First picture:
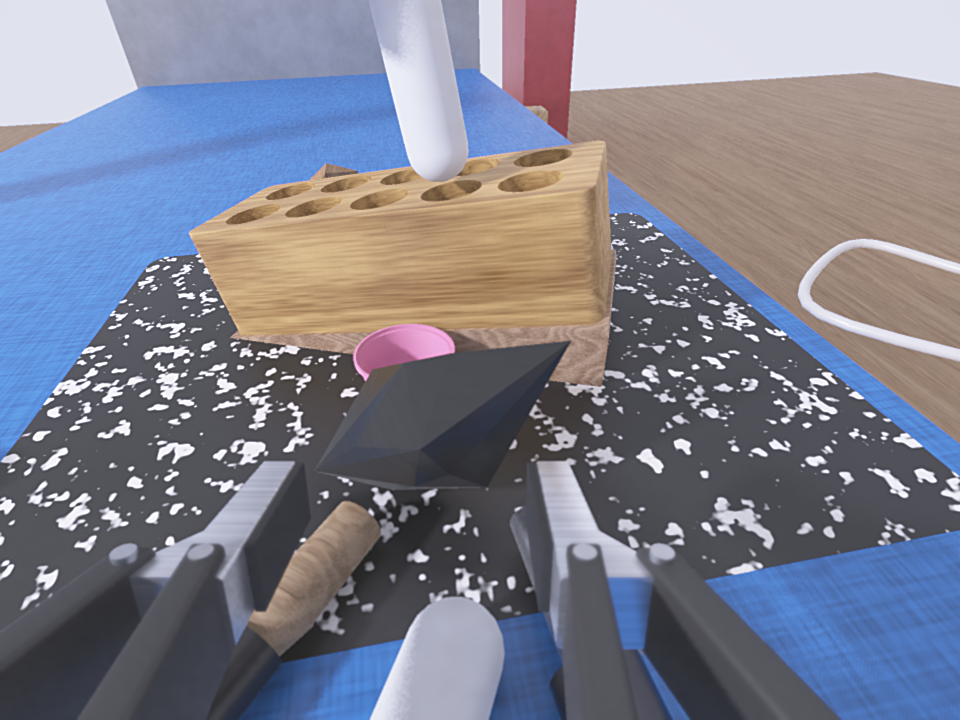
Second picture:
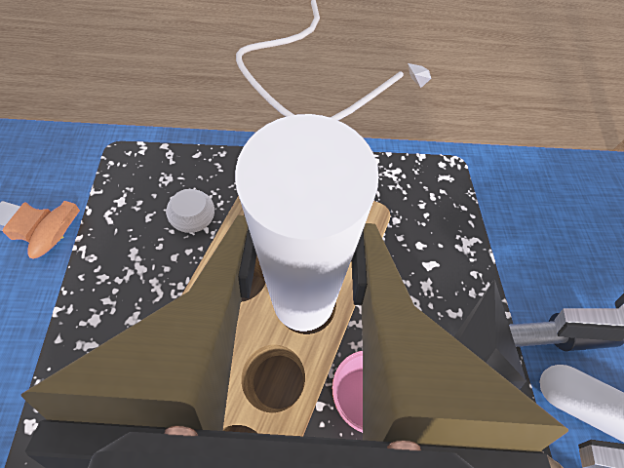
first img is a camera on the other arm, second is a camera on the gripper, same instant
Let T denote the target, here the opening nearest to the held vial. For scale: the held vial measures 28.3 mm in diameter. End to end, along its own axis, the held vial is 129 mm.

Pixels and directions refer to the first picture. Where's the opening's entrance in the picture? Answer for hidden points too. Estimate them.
[451, 190]

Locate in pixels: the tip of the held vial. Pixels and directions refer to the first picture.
[444, 180]

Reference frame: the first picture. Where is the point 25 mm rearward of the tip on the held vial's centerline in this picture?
[432, 123]

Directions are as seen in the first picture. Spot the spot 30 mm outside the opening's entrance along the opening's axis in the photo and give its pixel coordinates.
[436, 123]

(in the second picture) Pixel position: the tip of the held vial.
[303, 305]

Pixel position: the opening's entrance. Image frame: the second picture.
[306, 303]

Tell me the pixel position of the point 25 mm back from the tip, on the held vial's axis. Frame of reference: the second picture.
[303, 293]

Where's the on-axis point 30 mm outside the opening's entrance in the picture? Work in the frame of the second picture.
[307, 289]

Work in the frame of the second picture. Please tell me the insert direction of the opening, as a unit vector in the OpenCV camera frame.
[-0.02, 0.38, 0.92]

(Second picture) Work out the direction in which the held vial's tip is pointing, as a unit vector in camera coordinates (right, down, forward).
[-0.01, 0.38, 0.92]

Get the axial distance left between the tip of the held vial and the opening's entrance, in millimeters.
4.9 mm

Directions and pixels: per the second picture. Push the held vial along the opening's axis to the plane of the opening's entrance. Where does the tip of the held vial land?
[303, 307]

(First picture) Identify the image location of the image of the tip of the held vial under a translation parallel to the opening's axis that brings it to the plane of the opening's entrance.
[446, 190]

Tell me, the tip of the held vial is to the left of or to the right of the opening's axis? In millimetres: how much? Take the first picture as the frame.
left, 2.1 mm

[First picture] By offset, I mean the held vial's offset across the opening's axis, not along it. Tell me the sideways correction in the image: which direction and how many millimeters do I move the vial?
Right, 2.1 mm

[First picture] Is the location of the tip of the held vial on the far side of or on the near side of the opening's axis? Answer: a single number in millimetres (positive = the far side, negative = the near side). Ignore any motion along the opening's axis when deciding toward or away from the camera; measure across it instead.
+1.5

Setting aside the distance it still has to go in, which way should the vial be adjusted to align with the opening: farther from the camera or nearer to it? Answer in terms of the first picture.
Nearer
